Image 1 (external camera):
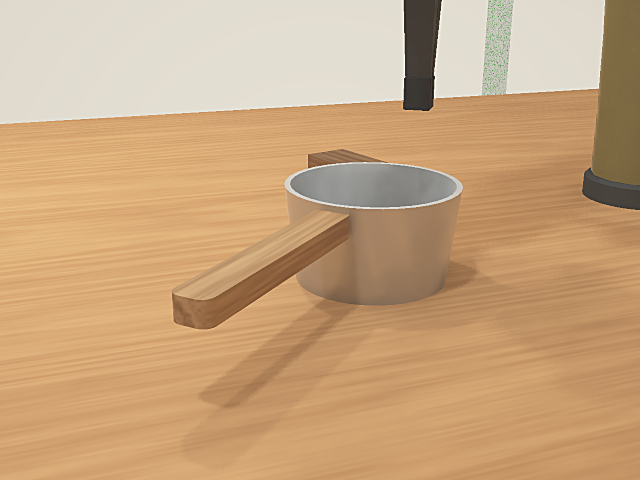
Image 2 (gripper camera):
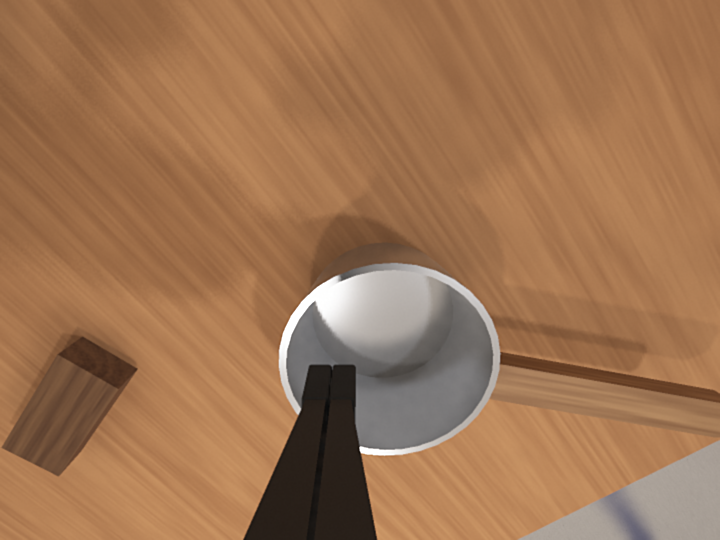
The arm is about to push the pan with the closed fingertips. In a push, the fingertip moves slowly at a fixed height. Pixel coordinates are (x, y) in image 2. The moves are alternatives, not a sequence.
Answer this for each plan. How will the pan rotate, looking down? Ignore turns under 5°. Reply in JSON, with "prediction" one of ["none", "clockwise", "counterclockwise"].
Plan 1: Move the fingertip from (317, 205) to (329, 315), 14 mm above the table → {"prediction": "counterclockwise"}
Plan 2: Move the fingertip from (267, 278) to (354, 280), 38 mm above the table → {"prediction": "clockwise"}
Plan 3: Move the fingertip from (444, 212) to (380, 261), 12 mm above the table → {"prediction": "counterclockwise"}
